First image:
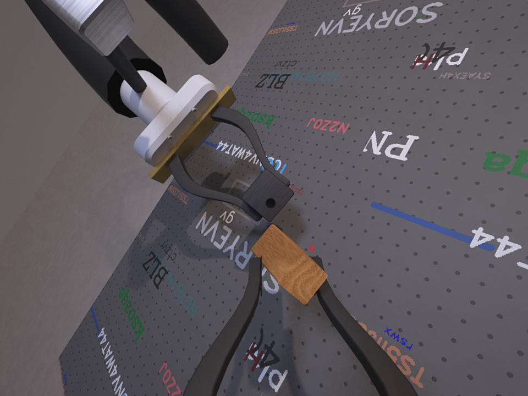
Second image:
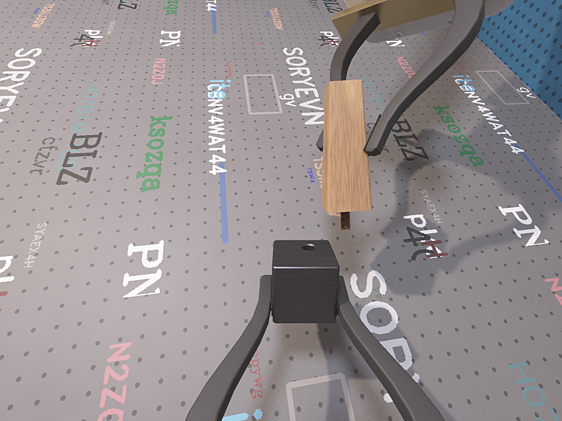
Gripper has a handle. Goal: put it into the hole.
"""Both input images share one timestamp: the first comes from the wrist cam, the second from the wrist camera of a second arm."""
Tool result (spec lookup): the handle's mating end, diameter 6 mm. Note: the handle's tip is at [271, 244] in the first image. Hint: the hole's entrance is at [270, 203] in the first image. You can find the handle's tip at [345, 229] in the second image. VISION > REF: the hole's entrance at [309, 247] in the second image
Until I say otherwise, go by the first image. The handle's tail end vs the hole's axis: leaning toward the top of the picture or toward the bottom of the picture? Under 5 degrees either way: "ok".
ok

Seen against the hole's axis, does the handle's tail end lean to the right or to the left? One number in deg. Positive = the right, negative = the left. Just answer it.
9

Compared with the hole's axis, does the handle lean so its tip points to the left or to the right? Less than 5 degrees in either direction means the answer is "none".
left

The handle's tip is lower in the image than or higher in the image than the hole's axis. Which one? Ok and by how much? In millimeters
lower, 32.3 mm

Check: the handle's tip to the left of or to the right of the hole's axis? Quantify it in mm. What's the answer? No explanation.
right, 0.2 mm
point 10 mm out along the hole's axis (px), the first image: [271, 203]
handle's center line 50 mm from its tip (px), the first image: [286, 260]
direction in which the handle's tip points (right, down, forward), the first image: [-0.15, -0.01, 0.99]
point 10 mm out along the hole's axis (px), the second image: [309, 229]
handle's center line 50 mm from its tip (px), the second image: [343, 146]
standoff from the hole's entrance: 1.8 mm
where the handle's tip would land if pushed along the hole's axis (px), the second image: [345, 232]
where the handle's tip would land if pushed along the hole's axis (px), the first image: [270, 243]

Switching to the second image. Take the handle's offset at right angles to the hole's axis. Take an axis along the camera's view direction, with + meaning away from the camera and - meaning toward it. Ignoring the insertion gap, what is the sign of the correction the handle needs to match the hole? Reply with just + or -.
-

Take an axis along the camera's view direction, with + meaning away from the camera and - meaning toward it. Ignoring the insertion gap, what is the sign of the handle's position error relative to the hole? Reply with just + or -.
+
